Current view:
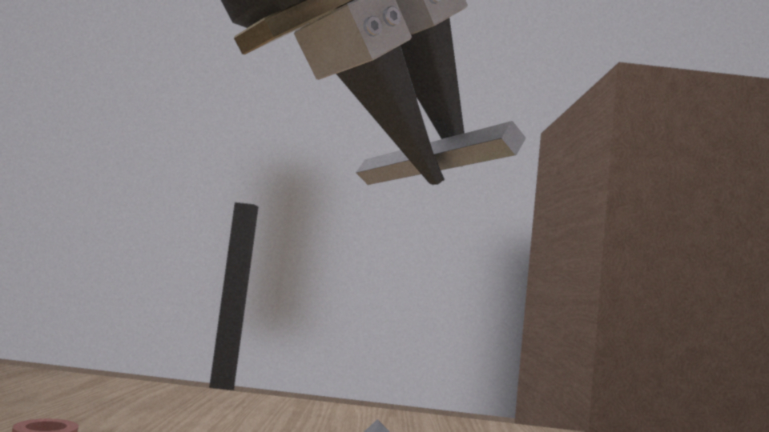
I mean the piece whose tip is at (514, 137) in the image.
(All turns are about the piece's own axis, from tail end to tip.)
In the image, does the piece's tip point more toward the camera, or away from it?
Toward

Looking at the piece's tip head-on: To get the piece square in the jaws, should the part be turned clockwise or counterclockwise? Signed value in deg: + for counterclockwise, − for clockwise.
-19

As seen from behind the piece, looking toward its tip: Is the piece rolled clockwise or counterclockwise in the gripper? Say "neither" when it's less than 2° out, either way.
Clockwise

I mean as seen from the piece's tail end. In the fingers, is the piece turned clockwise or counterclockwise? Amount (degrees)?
Clockwise, 19°

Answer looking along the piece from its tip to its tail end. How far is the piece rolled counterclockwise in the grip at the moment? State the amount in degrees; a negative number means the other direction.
19
